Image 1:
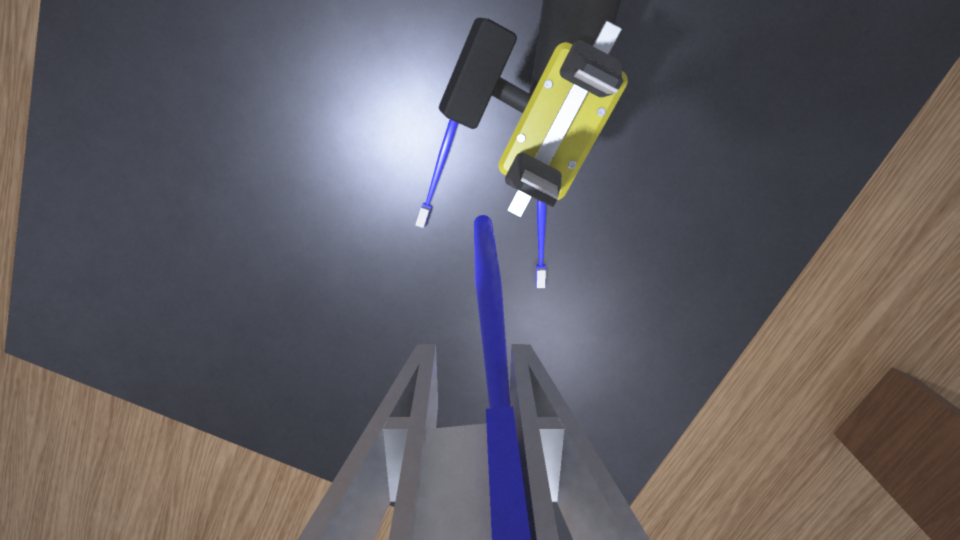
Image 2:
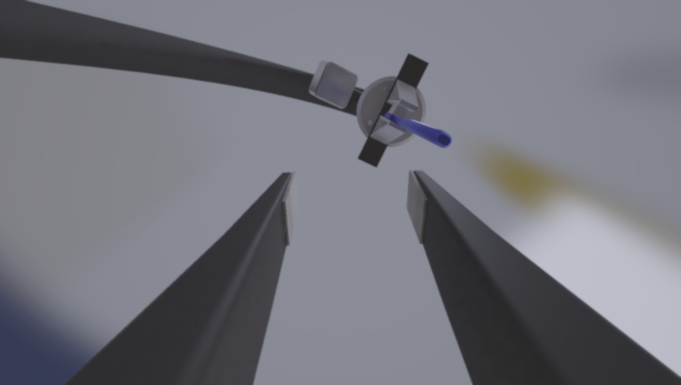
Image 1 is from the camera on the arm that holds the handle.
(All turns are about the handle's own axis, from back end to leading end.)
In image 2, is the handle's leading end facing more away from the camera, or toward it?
Toward

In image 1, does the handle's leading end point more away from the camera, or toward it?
Away

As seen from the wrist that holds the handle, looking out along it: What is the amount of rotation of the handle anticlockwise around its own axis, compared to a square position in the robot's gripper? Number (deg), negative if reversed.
6.5

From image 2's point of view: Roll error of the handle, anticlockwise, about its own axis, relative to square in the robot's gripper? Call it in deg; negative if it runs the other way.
-6.5

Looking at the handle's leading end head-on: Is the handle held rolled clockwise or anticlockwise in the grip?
Clockwise

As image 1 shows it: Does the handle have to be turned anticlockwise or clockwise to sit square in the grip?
Clockwise
